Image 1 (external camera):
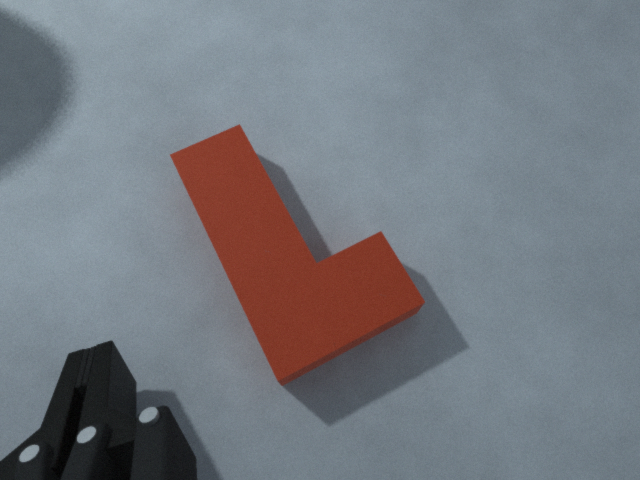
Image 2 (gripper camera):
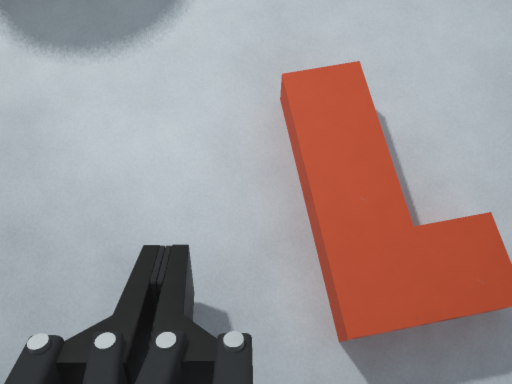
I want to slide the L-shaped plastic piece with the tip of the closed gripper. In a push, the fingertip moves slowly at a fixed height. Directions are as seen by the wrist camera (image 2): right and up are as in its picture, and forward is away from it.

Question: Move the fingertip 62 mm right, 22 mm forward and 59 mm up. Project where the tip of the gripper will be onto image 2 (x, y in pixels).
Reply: (355, 94)

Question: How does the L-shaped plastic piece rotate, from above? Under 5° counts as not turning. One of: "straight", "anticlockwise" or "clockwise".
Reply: clockwise
